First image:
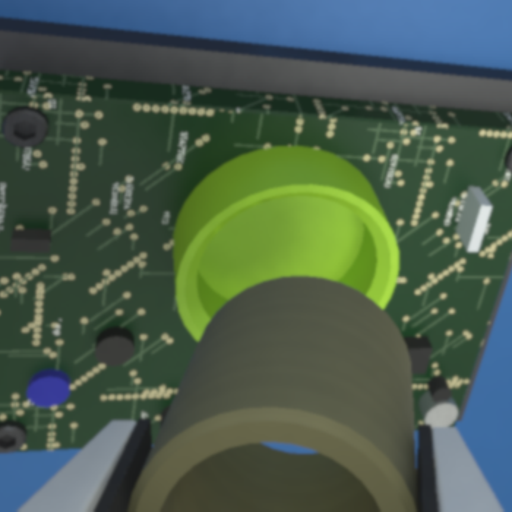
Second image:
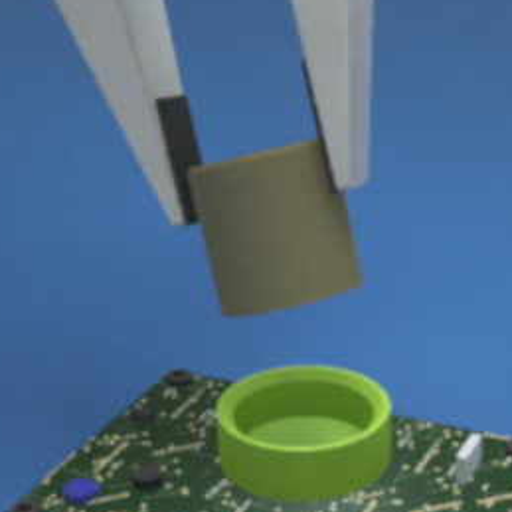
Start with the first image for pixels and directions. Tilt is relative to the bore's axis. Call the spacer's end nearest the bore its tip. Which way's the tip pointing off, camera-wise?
Away from the camera.

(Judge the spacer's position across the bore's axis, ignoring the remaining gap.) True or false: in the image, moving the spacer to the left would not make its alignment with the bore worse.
False

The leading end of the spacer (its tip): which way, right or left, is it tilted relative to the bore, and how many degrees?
Right, 13°

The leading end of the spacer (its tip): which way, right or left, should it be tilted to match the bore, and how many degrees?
Left, 13°

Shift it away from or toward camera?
Away
